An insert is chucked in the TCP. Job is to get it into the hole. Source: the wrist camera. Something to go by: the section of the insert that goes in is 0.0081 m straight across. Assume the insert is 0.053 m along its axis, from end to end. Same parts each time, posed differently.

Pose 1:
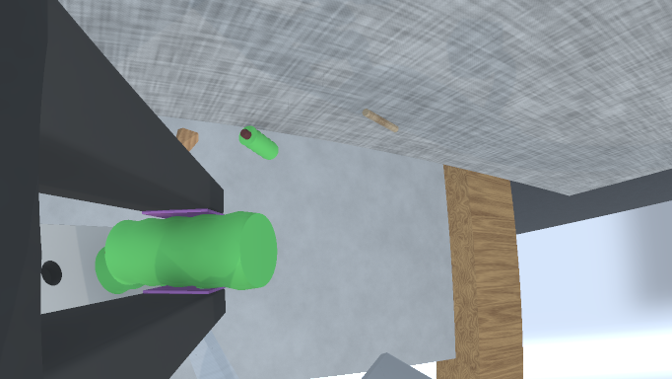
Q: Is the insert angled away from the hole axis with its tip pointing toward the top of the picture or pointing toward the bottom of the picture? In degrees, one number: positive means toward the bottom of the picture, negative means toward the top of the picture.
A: -13

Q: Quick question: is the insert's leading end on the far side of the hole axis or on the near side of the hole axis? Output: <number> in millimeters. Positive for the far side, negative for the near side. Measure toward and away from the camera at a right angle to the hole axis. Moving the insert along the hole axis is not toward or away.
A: 6.5
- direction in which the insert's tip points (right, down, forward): [-0.94, 0.02, 0.34]

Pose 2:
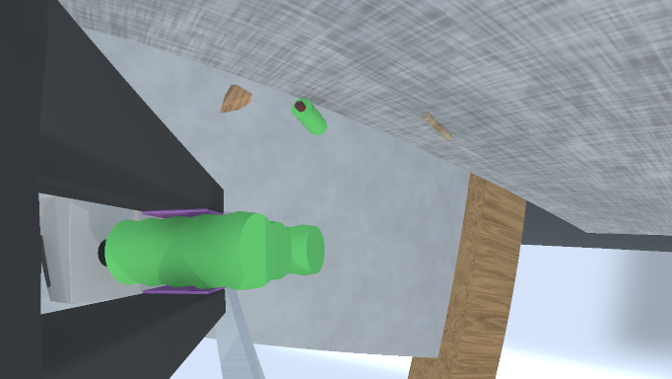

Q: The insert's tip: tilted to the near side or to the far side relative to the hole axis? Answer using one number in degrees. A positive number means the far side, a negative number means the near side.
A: 0

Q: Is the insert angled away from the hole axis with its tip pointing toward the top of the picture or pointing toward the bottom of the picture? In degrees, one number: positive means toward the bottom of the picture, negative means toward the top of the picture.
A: 0

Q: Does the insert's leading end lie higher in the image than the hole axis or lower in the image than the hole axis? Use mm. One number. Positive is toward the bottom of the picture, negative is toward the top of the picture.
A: -0.1

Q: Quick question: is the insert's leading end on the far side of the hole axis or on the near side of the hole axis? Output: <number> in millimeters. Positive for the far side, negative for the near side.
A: -0.1
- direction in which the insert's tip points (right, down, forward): [-0.94, 0.02, 0.34]

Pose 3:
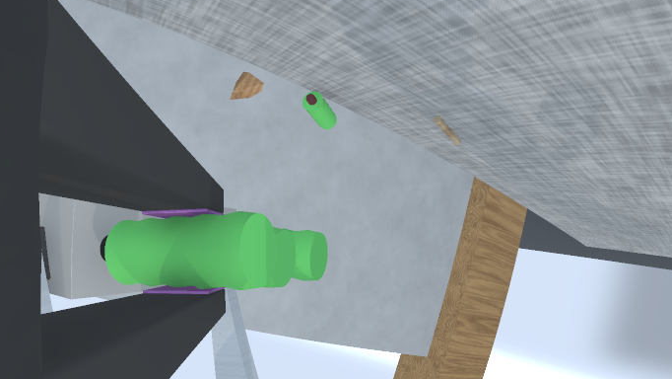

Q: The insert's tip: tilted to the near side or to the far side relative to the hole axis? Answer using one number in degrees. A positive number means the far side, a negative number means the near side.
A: 1

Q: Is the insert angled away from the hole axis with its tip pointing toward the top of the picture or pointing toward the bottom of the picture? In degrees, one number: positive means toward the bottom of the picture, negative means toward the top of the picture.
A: 5

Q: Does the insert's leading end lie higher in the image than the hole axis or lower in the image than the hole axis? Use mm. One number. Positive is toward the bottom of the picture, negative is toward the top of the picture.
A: 1.2

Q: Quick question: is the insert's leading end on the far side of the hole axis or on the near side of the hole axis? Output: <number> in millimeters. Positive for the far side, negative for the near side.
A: 0.6
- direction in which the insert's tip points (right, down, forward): [-0.94, 0.02, 0.34]

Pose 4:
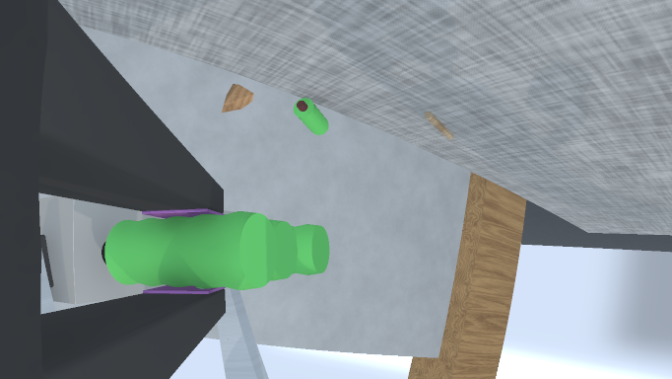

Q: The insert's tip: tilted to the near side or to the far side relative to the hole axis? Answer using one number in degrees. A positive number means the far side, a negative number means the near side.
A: 0

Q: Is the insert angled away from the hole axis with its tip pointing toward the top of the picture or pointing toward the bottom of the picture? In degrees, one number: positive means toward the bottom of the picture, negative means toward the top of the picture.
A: 0

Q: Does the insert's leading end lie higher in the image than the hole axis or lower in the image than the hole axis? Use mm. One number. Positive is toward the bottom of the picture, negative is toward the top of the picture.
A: 0.0

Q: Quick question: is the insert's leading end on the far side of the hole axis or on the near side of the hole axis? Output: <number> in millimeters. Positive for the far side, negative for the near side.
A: 0.0
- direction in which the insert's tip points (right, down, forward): [-0.94, 0.02, 0.34]

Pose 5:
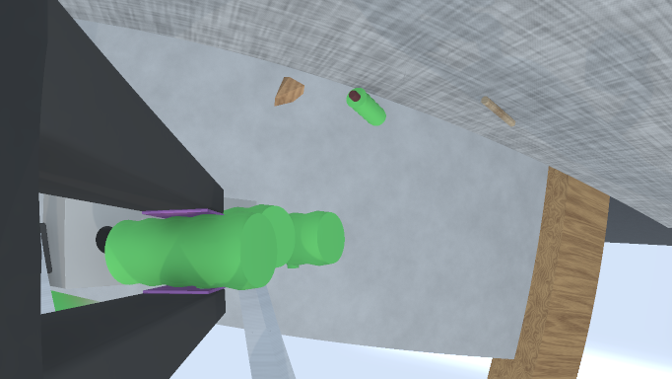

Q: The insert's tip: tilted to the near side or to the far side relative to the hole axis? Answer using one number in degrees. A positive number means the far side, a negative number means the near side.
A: -12

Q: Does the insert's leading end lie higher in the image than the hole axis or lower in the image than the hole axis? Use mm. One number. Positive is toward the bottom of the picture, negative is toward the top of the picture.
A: 3.9

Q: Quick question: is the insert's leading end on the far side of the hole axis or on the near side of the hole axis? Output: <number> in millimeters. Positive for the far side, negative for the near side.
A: -0.1
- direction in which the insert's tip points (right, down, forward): [-0.94, 0.02, 0.34]

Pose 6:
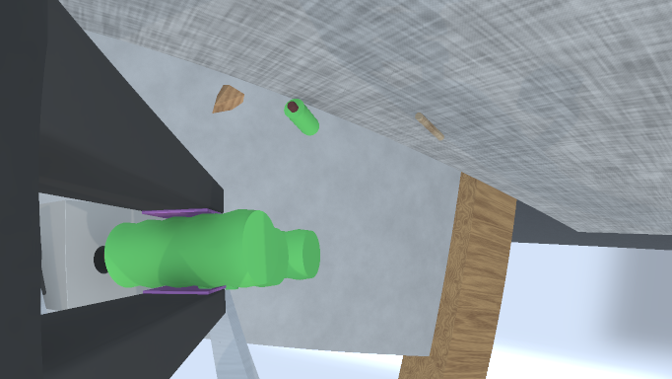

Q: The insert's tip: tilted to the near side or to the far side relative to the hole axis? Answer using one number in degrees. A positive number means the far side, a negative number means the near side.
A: 0

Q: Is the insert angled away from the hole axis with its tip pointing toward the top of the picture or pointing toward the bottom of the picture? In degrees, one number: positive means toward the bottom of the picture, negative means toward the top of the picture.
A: 2

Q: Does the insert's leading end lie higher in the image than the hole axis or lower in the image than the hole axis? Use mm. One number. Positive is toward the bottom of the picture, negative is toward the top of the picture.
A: -1.1

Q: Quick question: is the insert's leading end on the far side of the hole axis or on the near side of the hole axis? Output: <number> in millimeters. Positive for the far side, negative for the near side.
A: 0.9
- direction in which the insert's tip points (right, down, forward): [-0.95, 0.05, 0.32]

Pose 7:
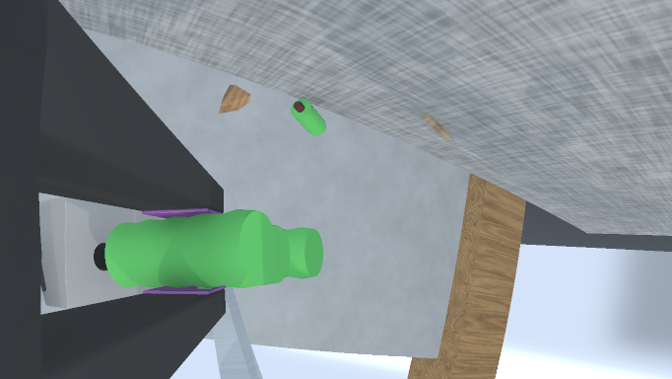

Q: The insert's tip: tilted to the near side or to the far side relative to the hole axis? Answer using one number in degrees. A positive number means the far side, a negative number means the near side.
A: 0

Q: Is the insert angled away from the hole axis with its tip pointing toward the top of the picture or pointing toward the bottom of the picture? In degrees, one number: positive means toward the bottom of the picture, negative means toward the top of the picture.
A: 2

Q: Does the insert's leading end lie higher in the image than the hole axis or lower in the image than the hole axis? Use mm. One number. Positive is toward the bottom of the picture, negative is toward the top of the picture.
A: -0.3

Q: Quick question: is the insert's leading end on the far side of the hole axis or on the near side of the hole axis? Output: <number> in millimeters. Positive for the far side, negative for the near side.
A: 1.7
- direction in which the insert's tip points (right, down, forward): [-0.94, 0.05, 0.34]

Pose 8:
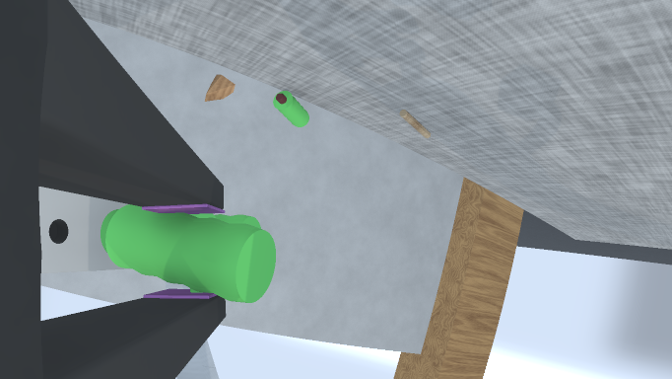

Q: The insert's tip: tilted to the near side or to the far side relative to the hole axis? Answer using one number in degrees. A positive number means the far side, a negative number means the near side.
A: 1

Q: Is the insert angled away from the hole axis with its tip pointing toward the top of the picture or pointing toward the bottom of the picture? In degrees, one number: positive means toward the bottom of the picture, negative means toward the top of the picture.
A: -7

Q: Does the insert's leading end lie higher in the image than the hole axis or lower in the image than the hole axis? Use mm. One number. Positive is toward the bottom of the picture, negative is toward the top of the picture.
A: -0.5

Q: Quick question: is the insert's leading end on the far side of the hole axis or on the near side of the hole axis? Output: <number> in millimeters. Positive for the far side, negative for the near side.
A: 1.8
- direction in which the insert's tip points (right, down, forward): [-0.92, -0.17, 0.35]
